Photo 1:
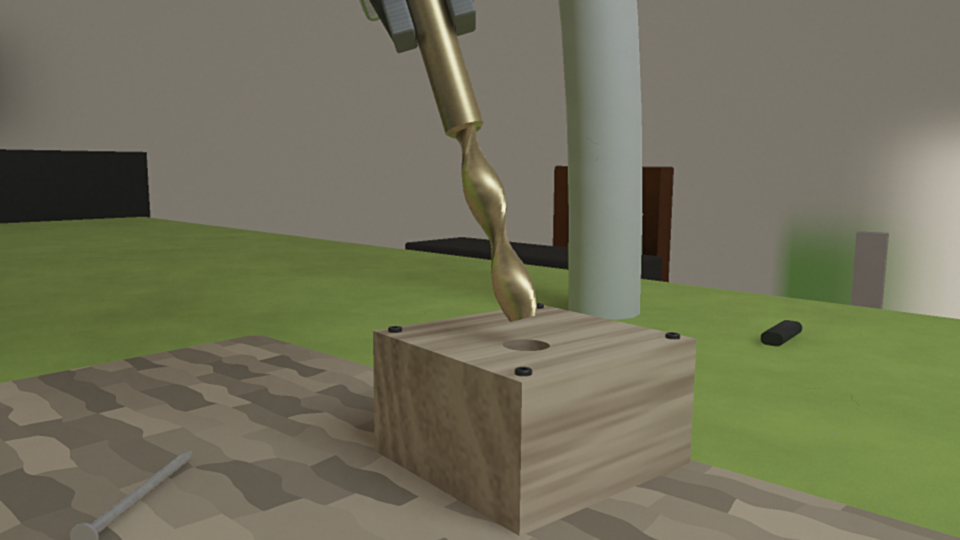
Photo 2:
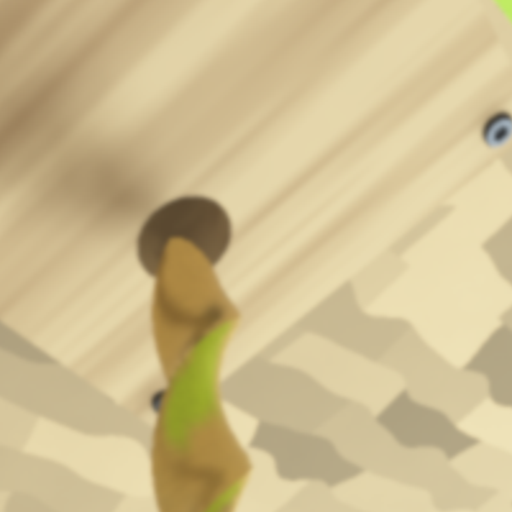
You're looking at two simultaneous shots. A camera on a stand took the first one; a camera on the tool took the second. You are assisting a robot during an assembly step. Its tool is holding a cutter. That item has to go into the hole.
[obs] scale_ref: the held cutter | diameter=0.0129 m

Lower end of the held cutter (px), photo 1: x=522, y=318
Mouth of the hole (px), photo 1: x=526, y=345
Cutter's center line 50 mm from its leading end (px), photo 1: x=477, y=169
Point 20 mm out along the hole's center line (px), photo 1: x=527, y=283
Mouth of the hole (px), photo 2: x=184, y=240
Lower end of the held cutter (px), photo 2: x=195, y=275
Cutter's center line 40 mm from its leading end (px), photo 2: x=201, y=451
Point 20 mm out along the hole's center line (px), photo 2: x=227, y=338
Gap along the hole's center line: 8.3 mm
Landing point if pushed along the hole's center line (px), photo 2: x=177, y=235
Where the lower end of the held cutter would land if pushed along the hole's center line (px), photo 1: x=522, y=344

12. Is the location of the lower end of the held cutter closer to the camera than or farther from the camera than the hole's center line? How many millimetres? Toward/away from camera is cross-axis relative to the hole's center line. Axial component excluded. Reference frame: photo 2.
Closer, 1.5 mm

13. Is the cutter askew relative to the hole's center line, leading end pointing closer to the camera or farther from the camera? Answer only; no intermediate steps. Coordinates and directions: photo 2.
Farther

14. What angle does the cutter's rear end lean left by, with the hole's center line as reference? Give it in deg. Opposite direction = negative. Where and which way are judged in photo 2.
12.0

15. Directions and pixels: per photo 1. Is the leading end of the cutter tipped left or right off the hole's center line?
Right
